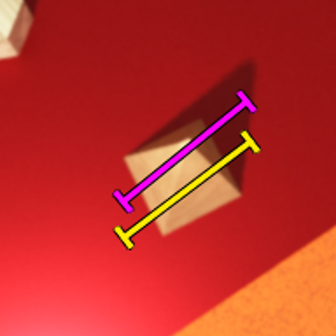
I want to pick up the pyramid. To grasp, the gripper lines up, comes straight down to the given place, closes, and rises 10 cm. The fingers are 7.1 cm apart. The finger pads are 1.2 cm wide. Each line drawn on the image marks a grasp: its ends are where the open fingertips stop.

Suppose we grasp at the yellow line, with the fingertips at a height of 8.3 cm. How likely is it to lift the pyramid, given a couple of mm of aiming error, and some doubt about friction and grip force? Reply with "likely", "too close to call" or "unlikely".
unlikely
